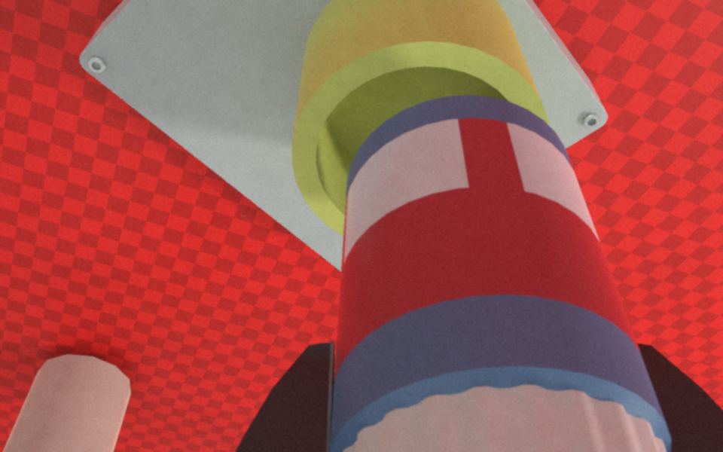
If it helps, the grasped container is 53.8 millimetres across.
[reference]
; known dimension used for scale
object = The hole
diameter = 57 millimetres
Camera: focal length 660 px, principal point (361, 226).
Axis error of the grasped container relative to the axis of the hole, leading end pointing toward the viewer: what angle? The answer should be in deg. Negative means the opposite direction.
0

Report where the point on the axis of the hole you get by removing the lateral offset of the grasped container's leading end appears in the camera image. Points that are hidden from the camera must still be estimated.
(425, 207)

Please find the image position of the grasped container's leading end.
(456, 187)

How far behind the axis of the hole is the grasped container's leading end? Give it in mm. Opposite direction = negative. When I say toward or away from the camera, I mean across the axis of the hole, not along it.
-4.7

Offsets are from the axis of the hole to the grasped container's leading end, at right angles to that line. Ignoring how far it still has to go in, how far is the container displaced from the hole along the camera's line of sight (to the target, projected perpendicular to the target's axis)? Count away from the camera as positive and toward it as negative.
-4.7 mm

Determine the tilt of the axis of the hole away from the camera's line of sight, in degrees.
36

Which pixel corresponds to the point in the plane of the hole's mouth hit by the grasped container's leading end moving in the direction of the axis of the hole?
(448, 142)

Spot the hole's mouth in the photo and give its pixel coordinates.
(420, 161)

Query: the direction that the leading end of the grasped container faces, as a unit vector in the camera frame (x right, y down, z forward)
[0.02, -0.66, 0.75]

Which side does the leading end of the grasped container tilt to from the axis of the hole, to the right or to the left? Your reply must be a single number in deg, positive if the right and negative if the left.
1

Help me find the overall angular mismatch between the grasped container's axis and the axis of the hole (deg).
1
